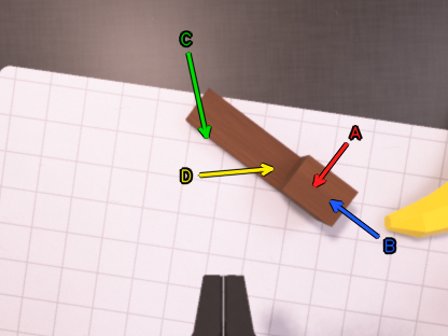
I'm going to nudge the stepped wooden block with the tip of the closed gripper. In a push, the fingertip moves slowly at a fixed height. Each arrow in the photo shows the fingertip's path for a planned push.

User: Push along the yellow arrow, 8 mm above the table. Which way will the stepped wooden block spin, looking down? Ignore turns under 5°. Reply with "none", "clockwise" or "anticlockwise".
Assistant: clockwise
